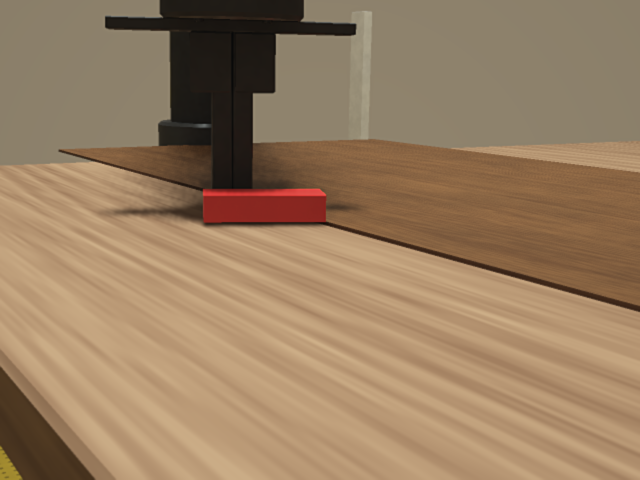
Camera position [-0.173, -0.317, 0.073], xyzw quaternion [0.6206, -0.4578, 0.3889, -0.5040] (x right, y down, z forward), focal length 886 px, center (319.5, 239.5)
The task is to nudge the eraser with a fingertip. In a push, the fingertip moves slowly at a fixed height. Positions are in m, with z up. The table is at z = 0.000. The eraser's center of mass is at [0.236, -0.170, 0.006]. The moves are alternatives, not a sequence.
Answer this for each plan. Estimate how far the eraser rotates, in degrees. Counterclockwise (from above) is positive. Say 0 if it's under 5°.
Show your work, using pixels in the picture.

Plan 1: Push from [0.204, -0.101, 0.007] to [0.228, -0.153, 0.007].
Center of mass: [263, 205]
Path: [106, 204] to [224, 204]
The line of the push goes through the center of mass.
That leaves almost no lever to turn it.
Answer: 0

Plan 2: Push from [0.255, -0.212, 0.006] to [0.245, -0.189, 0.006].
Center of mass: [263, 205]
Path: [354, 206] to [305, 206]
The line of the push goes through the center of mass.
That leaves almost no lever to turn it.
Answer: 0

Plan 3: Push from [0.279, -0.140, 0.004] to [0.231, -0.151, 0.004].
Center of mass: [263, 205]
Path: [237, 195] to [222, 208]
Looking along the push, its line passes 0.020 m right of the center of mass.
Pushing on the right turns it counterclockwise.
Answer: 26

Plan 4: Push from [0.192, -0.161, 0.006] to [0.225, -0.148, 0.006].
Center of mass: [263, 205]
Path: [211, 219] to [213, 207]
Looking along the push, its line passes 0.024 m left of the center of mass.
Pushing on the left turns it clockwise.
Answer: -26

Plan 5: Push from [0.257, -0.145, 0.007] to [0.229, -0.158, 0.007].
Center of mass: [263, 205]
Path: [231, 195] to [235, 204]
Looking along the push, its line passes 0.014 m right of the center of mass.
Pushing on the right turns it counterclockwise.
Answer: 30

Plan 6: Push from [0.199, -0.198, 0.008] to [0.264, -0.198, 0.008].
Center of mass: [263, 205]
Path: [294, 217] to [332, 198]
Looking along the push, its line passes 0.028 m right of the center of mass.
Pushing on the right turns it counterclockwise.
Answer: 42

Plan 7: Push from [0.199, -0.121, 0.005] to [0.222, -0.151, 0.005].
Center of mass: [263, 205]
Path: [137, 212] to [217, 208]
The line of the push goes through the center of mass.
That leaves almost no lever to turn it.
Answer: 0

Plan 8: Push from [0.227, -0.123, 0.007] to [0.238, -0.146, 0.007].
Center of mass: [263, 205]
Path: [167, 200] to [219, 200]
Looking along the push, its line passes 0.012 m left of the center of mass.
Pushing on the left turns it clockwise.
Answer: -6
